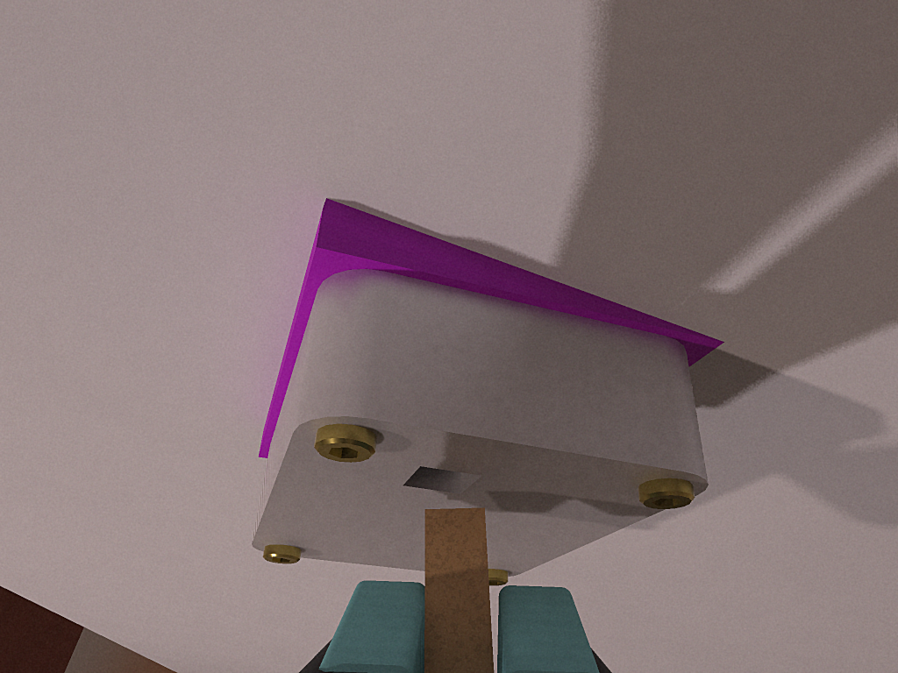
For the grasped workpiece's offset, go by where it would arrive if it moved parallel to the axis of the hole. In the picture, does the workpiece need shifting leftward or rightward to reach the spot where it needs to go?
It needs shifting leftward.
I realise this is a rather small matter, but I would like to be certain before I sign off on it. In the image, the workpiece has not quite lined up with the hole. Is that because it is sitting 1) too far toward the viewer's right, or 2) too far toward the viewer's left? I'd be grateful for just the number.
1
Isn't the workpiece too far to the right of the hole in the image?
Yes
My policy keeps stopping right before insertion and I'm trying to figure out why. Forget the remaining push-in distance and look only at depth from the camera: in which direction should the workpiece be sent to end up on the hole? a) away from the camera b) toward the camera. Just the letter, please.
b
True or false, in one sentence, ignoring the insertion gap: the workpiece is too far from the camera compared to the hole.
True, it is too far from the camera.
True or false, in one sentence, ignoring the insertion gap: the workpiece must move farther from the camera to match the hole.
False, it must not move farther from the camera.
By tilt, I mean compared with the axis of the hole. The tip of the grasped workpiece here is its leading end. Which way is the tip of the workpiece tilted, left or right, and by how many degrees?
Left, 3.2 degrees
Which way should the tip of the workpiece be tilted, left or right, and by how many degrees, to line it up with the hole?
Right, 3.2 degrees
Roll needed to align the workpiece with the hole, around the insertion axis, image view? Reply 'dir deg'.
cw 20.2
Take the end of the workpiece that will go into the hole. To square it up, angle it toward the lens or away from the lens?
Toward the lens
